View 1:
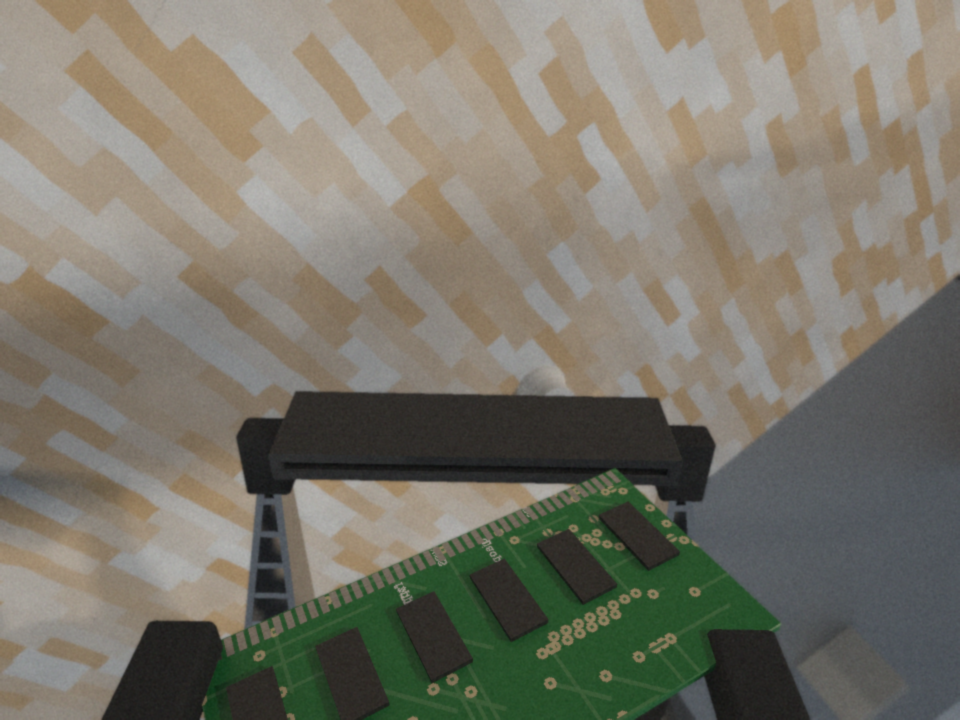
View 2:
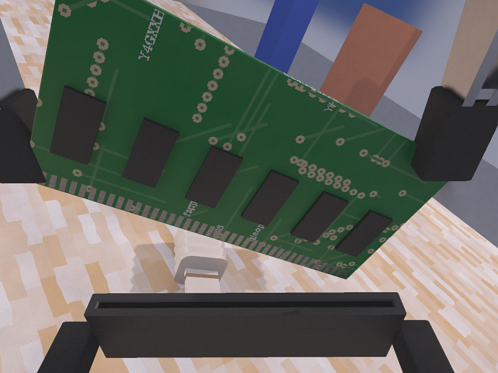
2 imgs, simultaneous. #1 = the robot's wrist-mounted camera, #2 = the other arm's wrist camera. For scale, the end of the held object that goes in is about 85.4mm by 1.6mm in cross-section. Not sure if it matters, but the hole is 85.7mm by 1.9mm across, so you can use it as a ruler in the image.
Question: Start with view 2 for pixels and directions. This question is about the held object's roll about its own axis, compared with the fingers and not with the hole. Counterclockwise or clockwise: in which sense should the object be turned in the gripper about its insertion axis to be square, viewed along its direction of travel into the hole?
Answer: Clockwise
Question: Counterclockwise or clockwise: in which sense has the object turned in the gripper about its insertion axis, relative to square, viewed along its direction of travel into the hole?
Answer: Counterclockwise
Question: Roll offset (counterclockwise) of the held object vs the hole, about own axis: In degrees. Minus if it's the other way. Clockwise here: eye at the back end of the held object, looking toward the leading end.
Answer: 4
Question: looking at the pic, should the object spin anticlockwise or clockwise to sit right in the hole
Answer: clockwise
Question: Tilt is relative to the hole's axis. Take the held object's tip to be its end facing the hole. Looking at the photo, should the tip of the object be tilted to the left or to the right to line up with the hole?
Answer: To the right.
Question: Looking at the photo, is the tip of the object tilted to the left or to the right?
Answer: To the left.
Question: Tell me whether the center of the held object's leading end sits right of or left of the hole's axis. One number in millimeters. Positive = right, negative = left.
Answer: -7.9
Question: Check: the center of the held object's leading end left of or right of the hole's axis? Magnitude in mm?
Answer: 7.9 mm left
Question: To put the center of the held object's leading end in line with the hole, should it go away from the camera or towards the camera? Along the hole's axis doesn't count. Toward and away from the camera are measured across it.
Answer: towards
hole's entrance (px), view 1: [475, 470]
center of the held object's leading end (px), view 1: [431, 550]
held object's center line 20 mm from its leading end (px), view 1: [480, 632]
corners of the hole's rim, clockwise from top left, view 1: [290, 463], [660, 470], [659, 476], [291, 470]
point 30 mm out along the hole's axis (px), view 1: [474, 580]
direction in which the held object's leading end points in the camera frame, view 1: [-0.47, -0.46, 0.76]
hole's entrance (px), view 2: [245, 303]
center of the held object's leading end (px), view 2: [211, 236]
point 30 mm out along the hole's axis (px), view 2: [243, 229]
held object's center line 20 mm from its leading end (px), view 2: [248, 177]
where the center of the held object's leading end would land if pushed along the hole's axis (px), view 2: [217, 296]
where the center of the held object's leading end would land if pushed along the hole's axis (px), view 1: [438, 461]
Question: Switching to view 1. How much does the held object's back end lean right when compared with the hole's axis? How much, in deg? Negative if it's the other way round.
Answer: 28
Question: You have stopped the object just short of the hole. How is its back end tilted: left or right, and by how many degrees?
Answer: Right, 28°
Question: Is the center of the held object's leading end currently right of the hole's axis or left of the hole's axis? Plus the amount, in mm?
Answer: 8.3 mm left
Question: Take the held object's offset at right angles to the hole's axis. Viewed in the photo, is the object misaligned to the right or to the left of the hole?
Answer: Left
